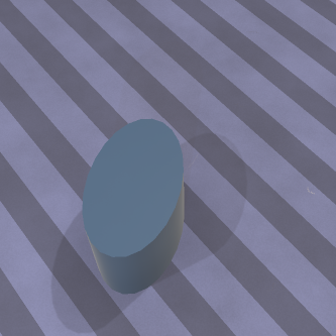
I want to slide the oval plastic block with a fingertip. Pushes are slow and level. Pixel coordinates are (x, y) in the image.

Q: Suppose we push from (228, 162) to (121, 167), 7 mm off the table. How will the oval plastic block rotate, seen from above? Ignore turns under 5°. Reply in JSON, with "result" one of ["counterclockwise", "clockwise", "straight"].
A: {"result": "counterclockwise"}
